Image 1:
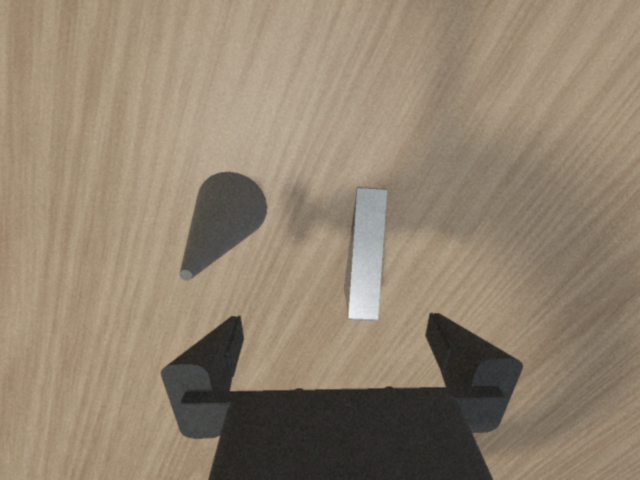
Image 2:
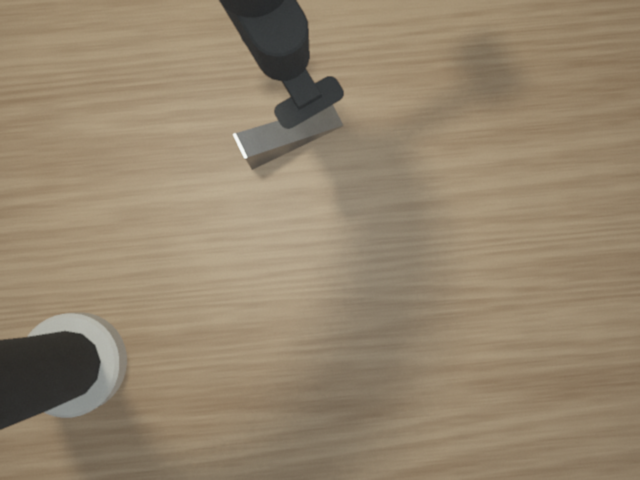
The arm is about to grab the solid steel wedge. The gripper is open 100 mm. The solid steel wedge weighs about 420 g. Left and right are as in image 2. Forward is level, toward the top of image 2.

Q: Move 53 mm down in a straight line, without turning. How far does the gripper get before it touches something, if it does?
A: All the way
